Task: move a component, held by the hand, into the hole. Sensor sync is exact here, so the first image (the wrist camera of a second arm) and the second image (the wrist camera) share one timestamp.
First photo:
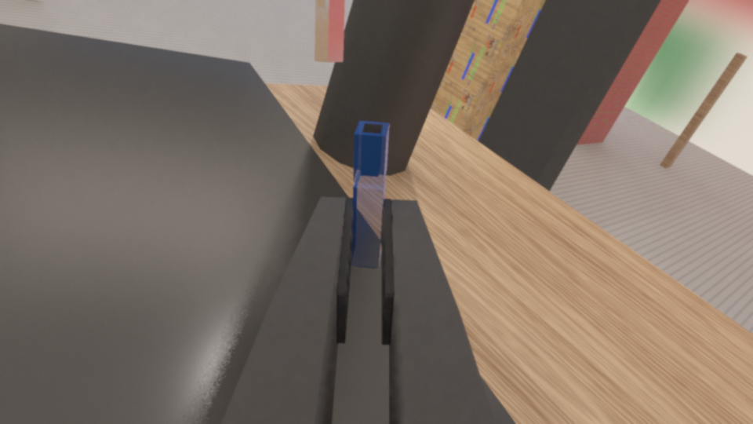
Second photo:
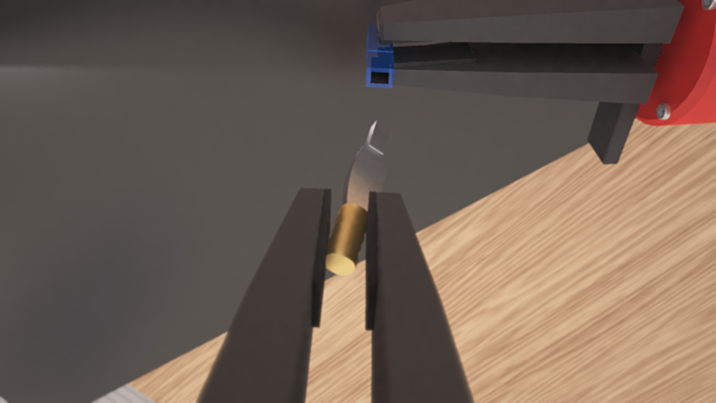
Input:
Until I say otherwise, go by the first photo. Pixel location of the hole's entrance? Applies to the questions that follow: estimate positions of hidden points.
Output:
(372, 128)
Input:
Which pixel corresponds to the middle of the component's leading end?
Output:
(328, 61)
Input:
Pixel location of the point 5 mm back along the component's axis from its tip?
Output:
(329, 32)
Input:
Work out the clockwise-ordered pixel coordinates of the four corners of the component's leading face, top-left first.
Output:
(314, 61), (330, 60), (342, 62), (327, 62)
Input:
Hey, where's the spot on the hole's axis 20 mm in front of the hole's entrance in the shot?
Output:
(377, 19)
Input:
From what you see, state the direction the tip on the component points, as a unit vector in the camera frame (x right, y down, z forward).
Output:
[-0.05, 0.94, 0.32]
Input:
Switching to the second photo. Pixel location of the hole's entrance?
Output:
(379, 77)
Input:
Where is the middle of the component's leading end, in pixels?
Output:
(381, 127)
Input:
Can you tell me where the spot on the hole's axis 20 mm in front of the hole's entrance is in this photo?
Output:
(380, 116)
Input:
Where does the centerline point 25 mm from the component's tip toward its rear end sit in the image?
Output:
(363, 184)
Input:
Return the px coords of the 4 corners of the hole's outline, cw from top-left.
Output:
(371, 71), (389, 72), (388, 84), (370, 83)
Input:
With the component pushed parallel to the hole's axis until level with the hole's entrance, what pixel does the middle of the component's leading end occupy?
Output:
(380, 104)
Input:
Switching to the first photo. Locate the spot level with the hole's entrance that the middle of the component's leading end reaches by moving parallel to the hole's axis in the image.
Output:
(328, 126)
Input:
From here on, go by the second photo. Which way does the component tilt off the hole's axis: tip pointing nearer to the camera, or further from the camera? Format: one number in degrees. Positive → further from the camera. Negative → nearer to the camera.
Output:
0
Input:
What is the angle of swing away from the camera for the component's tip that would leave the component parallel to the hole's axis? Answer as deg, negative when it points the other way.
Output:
0
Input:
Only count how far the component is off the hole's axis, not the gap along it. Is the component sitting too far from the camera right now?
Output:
Yes
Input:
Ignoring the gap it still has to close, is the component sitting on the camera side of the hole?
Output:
No
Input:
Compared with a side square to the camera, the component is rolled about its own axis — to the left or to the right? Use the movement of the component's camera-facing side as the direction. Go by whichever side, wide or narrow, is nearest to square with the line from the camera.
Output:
right
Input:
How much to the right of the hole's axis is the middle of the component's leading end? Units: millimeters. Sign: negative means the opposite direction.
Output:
+0.1
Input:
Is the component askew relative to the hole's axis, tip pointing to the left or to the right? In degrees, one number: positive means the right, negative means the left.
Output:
+10
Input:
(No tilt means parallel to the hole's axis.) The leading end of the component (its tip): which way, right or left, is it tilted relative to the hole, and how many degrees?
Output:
Right, 10°
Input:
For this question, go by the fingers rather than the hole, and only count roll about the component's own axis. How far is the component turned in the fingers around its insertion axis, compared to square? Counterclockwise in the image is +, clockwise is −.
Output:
-28°
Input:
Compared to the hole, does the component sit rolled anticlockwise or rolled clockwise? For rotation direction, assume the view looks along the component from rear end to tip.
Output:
clockwise
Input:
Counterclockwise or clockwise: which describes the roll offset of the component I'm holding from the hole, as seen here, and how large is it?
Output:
Clockwise, 28°.
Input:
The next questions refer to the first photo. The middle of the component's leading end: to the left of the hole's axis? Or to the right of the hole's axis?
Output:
left
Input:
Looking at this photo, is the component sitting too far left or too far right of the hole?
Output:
It's sitting too far left.
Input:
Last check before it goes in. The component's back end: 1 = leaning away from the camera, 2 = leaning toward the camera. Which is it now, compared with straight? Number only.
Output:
1
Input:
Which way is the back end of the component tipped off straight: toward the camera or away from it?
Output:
The back end is tipped away from the camera.
